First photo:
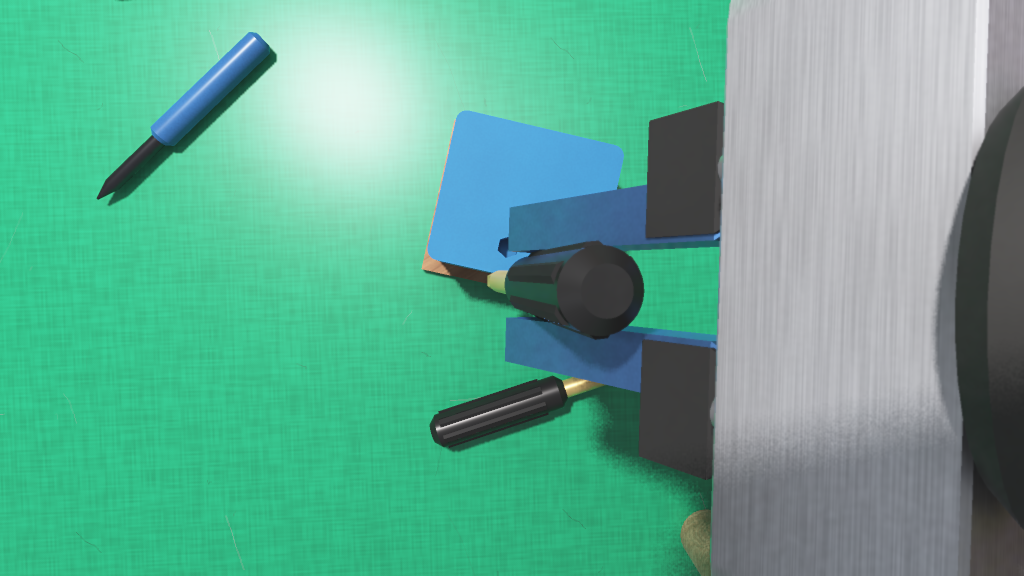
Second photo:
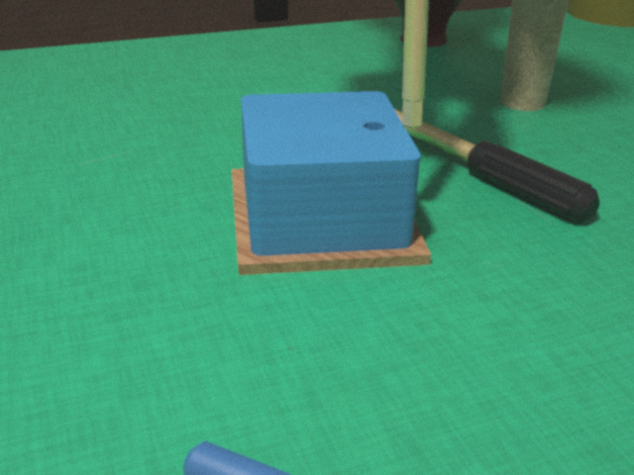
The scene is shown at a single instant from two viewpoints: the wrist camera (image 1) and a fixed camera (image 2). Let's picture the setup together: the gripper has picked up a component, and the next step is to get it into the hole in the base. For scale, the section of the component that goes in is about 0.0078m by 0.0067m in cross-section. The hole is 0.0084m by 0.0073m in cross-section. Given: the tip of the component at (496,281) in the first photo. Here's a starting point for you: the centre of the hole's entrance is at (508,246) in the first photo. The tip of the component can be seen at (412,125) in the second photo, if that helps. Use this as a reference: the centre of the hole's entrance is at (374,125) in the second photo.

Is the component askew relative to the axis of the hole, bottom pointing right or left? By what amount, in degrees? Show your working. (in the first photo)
Bottom at (496,281)
50 mm back along its center line: (520,283)
If it were straight, that would be at (498,281)
The difference has a component of 22.0 px right
At about 3.51 px/mm, that's 22.0 / 3.51 = 6.3 mm
Its rear end leans asin(6.3 / 50) = 7° that way, so its bottom points left
Answer: 7° left
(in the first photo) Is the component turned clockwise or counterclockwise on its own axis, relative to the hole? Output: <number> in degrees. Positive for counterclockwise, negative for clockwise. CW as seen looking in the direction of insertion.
11
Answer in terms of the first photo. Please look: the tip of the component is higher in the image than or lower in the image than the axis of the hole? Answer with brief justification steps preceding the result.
Bottom at (496,281), hole at (508,246)
Gap along the axis ≈ 0.5 mm
Pushed straight in, it lands at (496,281)
Its miss has a component of 34.2 px down in the image
Scale that way ≈ 2.67 px/mm
Offset = 34.2 / 2.67 = 12.8 mm
Answer: Lower
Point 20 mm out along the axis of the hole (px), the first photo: (510,243)
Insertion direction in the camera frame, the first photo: [-0.05, -0.01, 1.00]
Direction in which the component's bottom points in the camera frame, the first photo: [-0.17, -0.02, 0.98]
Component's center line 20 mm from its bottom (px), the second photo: (414,69)
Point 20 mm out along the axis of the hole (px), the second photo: (377,72)
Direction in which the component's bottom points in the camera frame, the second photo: [0.01, 0.91, 0.41]
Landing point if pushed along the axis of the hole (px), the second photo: (412,126)
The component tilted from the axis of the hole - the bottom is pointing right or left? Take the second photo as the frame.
Right
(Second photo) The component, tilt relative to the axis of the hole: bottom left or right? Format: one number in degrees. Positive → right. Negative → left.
3
